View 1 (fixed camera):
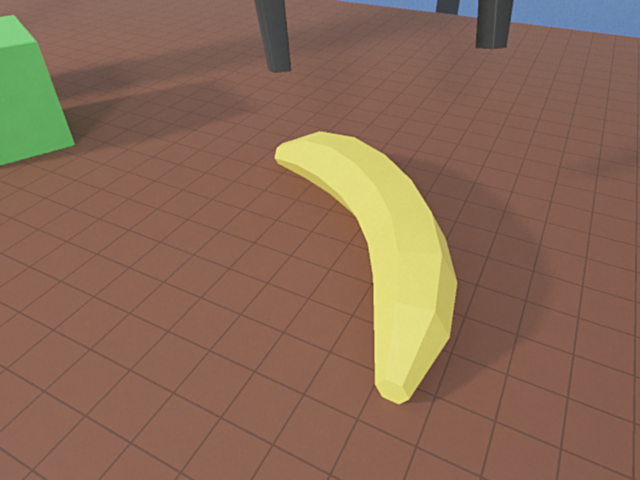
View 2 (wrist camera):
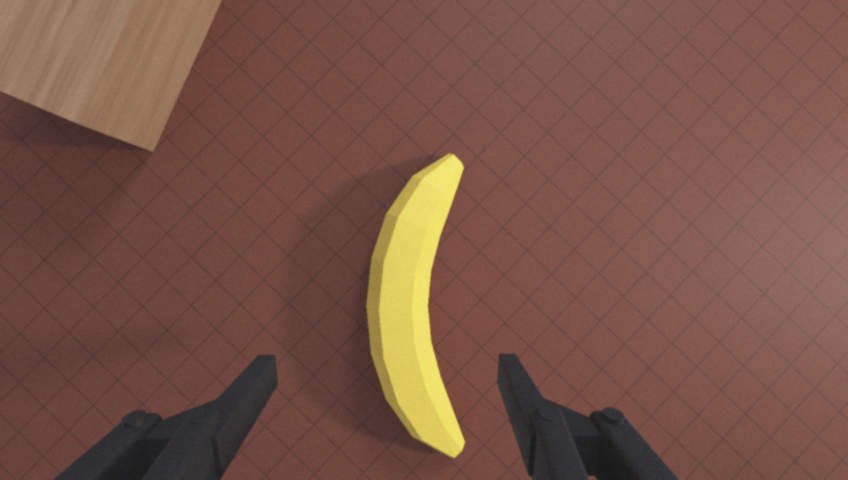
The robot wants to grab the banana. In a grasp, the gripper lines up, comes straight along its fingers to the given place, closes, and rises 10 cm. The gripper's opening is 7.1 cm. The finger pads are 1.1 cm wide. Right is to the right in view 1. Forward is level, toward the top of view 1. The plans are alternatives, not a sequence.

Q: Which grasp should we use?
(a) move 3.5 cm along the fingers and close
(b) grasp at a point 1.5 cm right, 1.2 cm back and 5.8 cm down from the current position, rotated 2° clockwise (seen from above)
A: (b)

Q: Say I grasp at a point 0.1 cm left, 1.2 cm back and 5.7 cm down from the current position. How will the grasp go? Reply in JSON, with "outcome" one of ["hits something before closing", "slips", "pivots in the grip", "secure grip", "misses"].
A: {"outcome": "secure grip"}

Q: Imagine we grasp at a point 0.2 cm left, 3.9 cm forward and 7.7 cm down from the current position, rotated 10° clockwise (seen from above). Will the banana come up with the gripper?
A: No.

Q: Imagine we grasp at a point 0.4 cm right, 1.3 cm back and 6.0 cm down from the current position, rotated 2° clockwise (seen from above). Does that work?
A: Yes.

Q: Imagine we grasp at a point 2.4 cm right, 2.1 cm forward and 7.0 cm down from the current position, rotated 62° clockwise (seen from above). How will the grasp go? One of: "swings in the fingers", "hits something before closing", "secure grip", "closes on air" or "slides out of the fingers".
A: hits something before closing
